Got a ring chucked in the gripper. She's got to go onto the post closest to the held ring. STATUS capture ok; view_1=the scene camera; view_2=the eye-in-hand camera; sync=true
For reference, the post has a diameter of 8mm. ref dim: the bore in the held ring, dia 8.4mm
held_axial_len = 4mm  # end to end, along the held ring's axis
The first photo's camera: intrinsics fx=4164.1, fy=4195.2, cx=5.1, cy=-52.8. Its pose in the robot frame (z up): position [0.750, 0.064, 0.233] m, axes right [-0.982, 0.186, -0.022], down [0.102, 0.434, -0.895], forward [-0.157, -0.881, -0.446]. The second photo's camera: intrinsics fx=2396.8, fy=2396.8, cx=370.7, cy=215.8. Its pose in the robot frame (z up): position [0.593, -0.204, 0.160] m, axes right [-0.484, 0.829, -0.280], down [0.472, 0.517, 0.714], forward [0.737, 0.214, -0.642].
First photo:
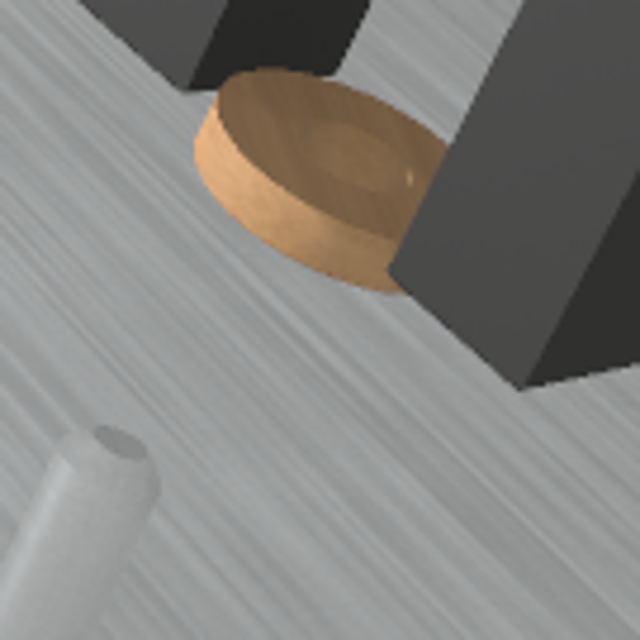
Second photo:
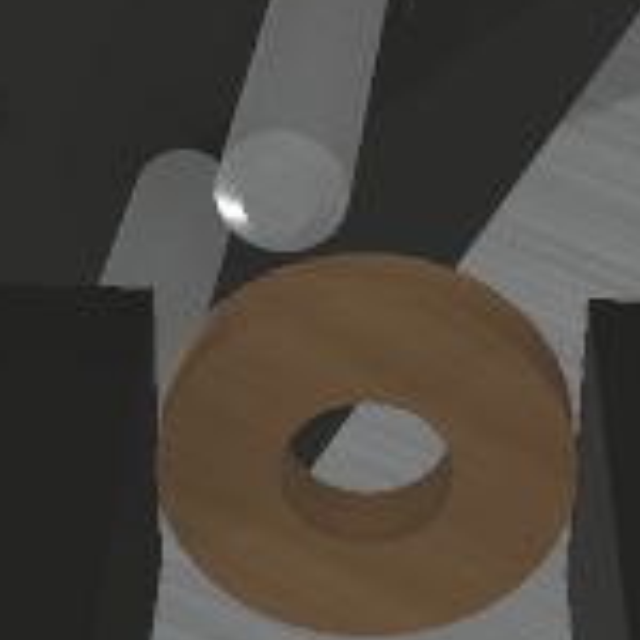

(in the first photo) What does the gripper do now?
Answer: Swing the ring's back end 5 degrees farther from the camera, pivoting on its leading end. Shift the ring 6.1 mm left and 3.6 mm farther from the camera. Then push it straight on.
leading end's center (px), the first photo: [329, 206]
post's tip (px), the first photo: [120, 443]
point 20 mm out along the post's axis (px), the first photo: [232, 201]
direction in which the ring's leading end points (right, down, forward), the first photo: [-0.37, 0.83, 0.41]
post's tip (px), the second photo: [278, 205]
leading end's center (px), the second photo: [367, 424]
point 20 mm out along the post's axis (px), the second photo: [235, 378]
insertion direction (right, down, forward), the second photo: [0.08, -0.45, 0.89]
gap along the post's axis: 24.1 mm
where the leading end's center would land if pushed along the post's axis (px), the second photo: [399, 208]
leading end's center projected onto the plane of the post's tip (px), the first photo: [190, 500]
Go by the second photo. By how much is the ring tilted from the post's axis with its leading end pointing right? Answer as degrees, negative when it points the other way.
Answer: -4
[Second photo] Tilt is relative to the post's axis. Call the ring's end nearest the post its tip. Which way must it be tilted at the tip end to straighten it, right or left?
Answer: right
